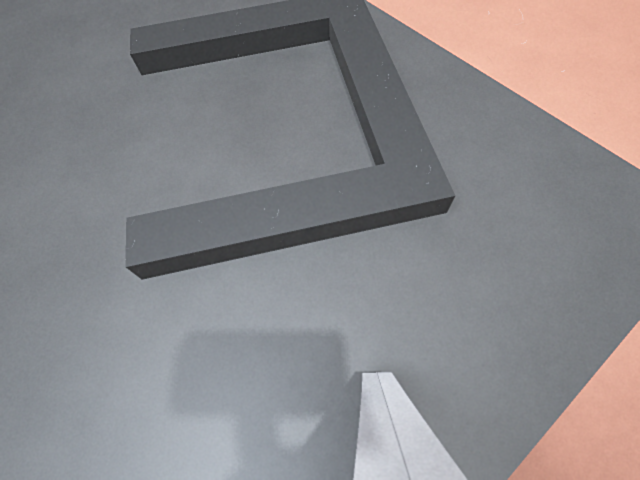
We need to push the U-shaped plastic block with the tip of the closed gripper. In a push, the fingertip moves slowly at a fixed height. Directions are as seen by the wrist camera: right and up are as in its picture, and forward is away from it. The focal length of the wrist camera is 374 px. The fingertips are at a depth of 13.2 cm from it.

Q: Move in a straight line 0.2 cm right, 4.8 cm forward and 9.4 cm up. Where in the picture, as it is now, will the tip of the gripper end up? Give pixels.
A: (365, 160)

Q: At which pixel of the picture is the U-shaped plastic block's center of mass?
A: (298, 103)

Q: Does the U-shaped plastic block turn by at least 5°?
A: Yes.

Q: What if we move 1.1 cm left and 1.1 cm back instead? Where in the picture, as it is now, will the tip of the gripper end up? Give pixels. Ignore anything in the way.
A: (349, 409)
